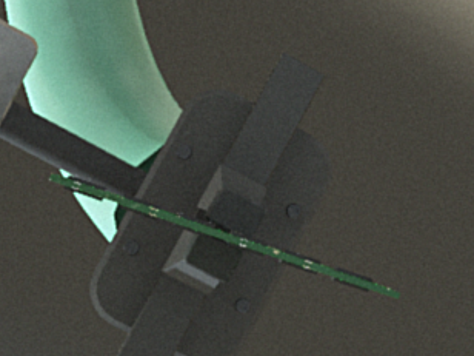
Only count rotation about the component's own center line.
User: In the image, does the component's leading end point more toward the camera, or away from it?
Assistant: Toward
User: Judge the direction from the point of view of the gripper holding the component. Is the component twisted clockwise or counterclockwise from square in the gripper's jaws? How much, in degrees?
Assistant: Clockwise, 9°
